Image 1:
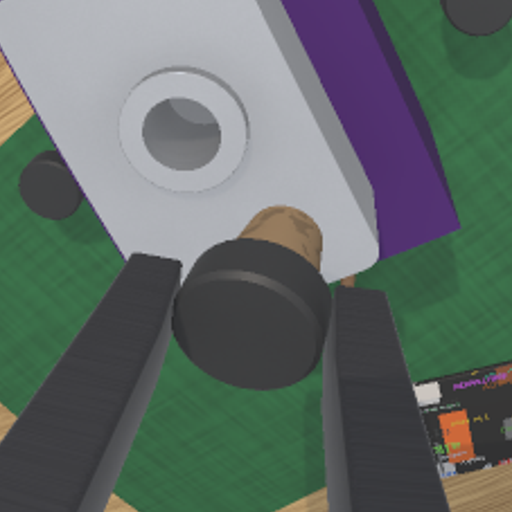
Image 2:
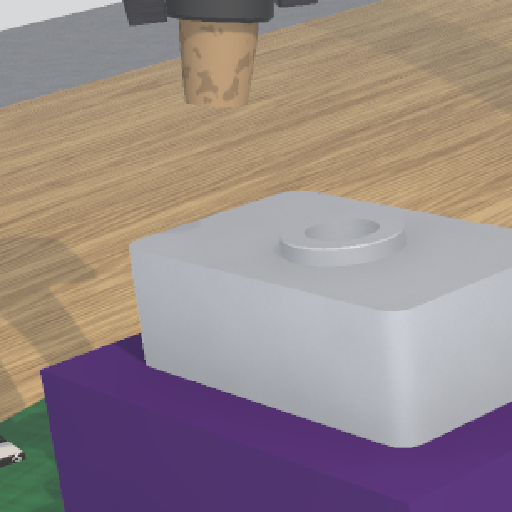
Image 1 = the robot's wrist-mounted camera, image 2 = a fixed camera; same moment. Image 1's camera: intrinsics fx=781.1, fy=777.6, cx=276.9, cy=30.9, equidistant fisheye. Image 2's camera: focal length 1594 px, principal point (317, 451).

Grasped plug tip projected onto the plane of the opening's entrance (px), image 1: (293, 164)
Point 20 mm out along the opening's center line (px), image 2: (334, 148)
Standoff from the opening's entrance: 33.5 mm
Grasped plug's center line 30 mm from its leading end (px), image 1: (244, 335)
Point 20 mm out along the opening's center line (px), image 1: (164, 172)
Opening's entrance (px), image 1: (181, 134)
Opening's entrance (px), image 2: (341, 229)
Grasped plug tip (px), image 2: (216, 103)
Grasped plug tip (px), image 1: (285, 238)

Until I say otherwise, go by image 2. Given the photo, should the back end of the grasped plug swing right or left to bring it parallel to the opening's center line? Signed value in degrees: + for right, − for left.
-8

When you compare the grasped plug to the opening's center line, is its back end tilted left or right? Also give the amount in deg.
Right, 8 degrees
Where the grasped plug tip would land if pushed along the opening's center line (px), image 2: (232, 240)
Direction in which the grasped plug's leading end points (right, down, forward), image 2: [-0.05, 0.95, 0.32]
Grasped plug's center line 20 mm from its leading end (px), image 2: (218, 15)

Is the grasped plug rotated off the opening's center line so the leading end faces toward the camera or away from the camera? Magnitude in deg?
Toward, 5 degrees

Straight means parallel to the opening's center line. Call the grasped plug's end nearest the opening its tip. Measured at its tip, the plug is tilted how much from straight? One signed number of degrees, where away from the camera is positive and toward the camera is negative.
-5°
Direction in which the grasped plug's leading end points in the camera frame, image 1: [0.23, -0.30, 0.93]
